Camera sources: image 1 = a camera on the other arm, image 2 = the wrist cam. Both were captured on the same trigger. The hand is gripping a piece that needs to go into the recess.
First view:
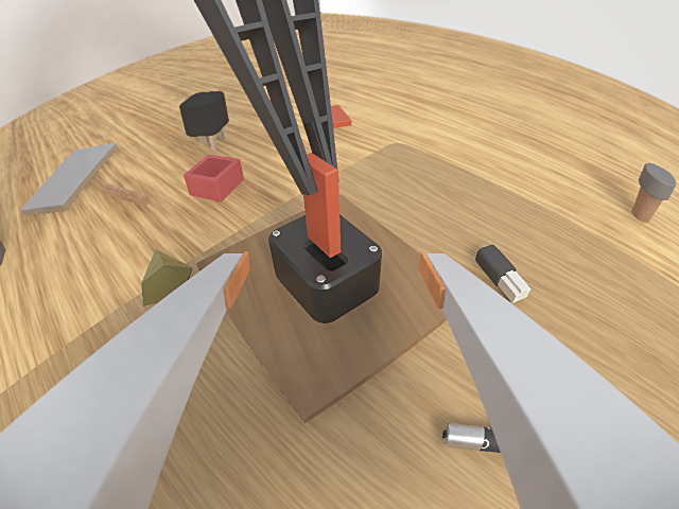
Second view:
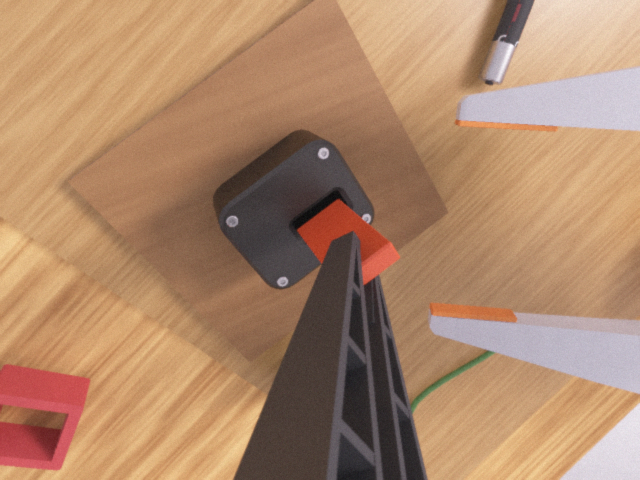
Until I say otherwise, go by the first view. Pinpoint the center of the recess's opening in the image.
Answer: (324, 252)
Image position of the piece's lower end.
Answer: (323, 245)
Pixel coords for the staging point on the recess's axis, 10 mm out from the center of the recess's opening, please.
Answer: (323, 237)
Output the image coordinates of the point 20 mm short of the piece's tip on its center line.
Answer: (321, 211)
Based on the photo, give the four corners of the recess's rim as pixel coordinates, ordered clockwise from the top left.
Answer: (304, 245), (319, 237), (346, 260), (330, 269)
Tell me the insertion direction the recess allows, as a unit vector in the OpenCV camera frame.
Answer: [0.04, 0.72, 0.70]
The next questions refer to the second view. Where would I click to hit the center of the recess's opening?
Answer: (321, 216)
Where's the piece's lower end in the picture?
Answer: (321, 220)
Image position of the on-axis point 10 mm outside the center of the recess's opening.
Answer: (330, 224)
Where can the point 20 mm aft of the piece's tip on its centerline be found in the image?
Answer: (339, 239)
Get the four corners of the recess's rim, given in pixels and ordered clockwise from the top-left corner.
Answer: (291, 224), (338, 189), (350, 208), (305, 242)
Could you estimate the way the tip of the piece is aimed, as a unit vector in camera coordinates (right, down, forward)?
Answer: [-0.30, -0.36, 0.88]
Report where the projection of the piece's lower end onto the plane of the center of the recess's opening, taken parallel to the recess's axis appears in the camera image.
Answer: (318, 217)
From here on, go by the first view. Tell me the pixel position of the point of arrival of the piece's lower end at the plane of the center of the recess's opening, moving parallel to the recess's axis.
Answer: (324, 251)
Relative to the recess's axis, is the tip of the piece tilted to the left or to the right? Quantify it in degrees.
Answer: 0°
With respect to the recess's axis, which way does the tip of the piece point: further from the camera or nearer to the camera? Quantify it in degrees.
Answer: 0°
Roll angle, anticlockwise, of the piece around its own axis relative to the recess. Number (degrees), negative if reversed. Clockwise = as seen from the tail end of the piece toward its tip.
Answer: 0
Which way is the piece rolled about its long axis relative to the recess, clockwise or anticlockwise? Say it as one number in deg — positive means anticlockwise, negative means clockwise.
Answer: 0
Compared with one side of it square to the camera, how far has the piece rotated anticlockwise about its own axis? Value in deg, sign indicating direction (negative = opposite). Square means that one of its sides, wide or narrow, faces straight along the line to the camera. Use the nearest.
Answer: +33
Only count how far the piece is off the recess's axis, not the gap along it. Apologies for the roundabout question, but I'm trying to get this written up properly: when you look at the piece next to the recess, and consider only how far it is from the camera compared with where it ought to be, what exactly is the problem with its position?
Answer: It's too far from the camera
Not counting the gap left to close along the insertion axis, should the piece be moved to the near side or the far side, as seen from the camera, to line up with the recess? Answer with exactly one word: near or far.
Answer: near
